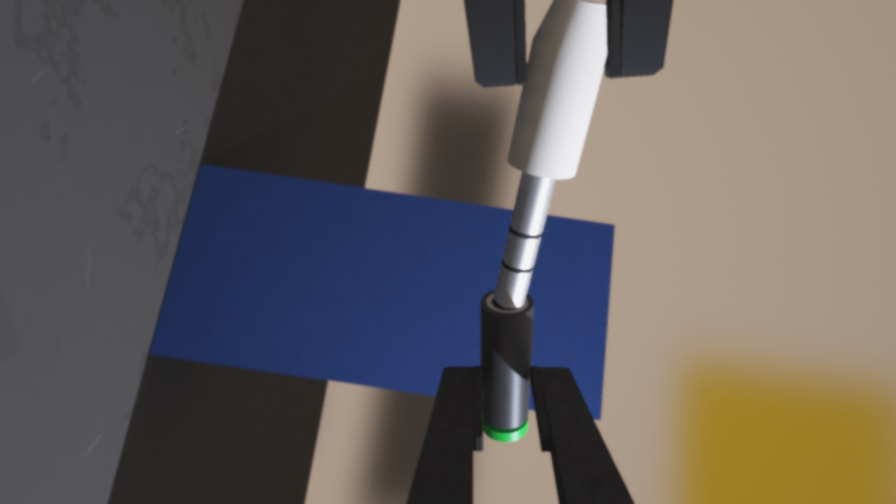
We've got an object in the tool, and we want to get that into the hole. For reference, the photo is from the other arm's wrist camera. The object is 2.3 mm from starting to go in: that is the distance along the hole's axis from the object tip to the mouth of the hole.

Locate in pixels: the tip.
(508, 303)
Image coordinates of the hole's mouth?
(507, 301)
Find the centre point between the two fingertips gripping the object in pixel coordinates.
(566, 81)
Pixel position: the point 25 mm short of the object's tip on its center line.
(534, 191)
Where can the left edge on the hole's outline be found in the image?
(491, 301)
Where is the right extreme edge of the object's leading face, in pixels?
(518, 305)
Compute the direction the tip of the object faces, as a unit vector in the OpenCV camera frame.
[-0.15, 0.88, 0.46]
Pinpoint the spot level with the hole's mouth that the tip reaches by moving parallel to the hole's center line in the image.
(507, 312)
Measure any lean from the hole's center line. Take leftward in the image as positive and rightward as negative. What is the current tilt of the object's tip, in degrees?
10.2°
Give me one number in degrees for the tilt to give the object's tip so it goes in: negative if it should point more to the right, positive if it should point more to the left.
-10.2°
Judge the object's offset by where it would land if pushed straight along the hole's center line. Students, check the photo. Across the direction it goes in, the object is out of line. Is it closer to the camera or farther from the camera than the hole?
Closer
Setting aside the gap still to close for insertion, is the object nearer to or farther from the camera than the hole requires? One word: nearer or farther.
nearer
